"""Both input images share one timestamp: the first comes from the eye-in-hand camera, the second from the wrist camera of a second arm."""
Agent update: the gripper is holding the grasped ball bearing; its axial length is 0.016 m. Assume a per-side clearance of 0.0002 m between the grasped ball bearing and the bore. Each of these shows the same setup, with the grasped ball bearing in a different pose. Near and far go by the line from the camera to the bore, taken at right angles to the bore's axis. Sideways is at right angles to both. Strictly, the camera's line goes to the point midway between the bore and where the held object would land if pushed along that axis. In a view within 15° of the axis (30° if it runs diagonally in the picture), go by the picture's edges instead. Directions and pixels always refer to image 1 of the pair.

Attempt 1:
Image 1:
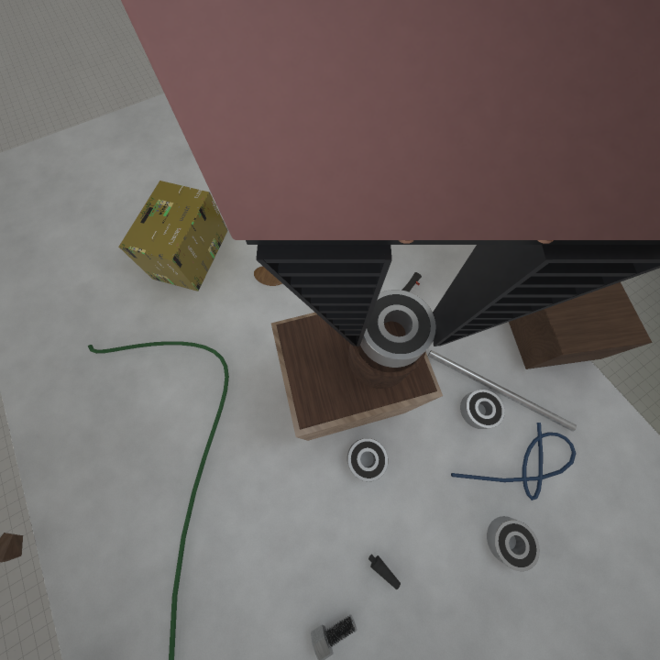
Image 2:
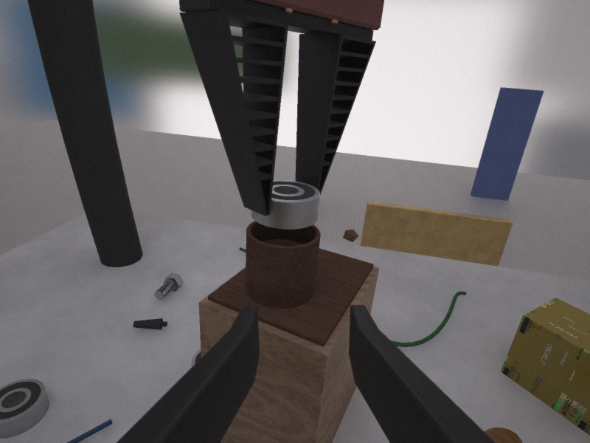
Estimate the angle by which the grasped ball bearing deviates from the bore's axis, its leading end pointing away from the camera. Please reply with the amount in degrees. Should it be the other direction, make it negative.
0

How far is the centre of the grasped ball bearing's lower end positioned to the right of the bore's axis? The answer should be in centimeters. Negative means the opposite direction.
0.00

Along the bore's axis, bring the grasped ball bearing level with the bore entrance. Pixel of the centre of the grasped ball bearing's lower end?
(389, 339)

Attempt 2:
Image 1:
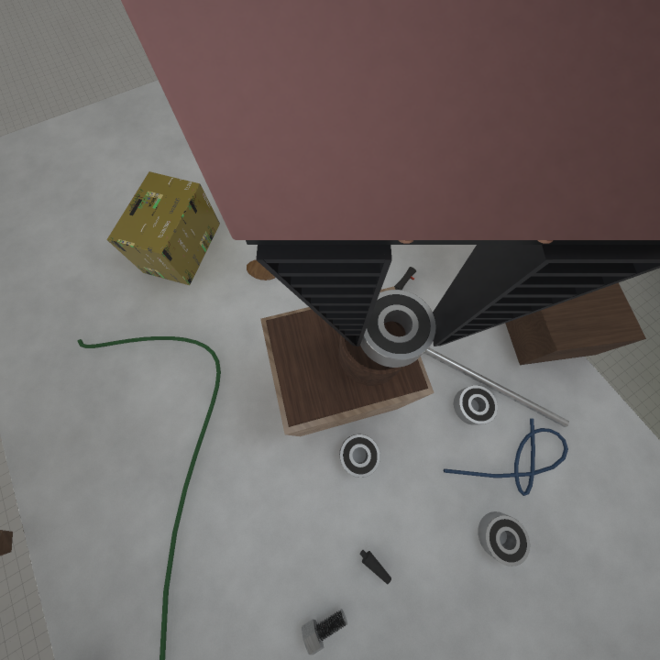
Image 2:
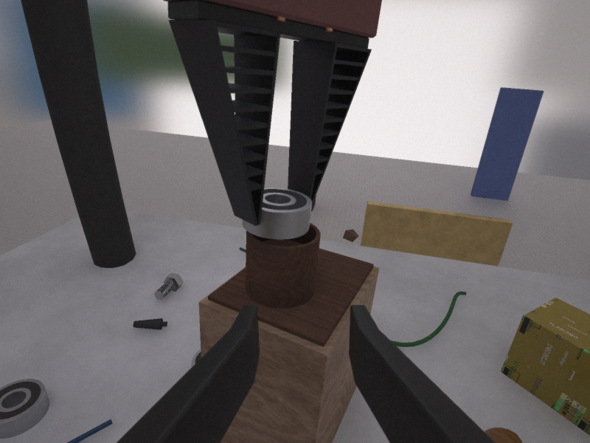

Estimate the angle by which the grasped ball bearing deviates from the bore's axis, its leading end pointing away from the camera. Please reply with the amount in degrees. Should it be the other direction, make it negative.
-1

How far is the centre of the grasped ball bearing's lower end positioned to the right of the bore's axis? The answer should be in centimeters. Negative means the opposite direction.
+0.60

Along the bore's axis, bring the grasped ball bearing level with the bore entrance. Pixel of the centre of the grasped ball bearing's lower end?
(390, 336)

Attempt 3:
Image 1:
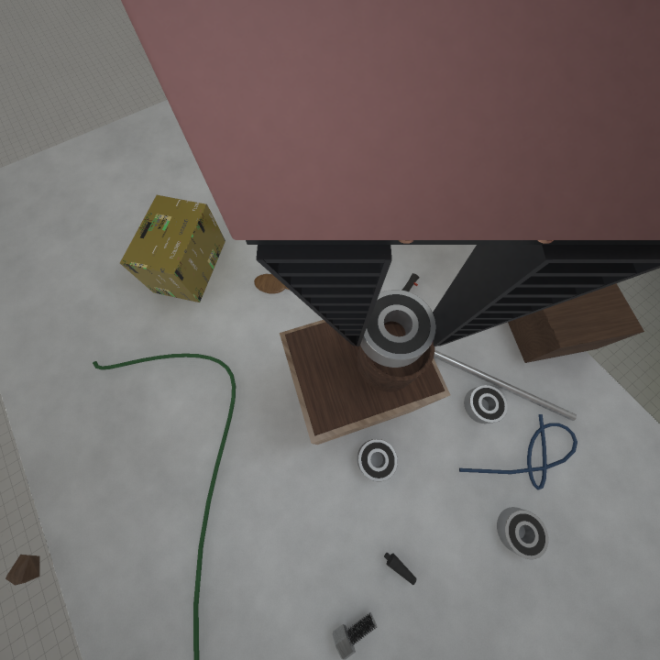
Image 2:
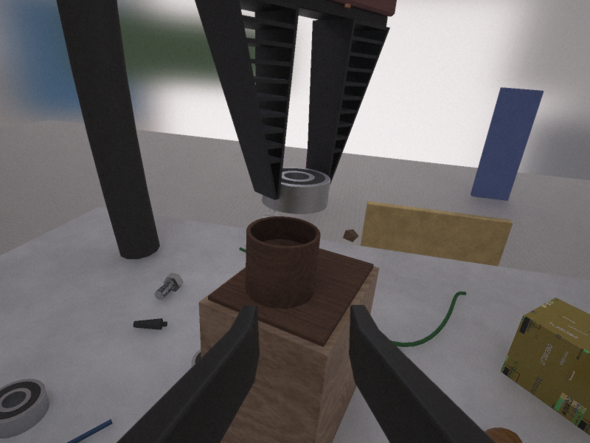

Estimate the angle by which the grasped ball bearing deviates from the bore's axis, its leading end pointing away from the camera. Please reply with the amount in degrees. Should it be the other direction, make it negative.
0

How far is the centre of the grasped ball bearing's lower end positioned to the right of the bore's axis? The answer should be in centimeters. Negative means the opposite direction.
-0.63

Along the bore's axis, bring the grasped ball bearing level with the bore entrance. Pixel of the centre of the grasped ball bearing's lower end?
(387, 343)
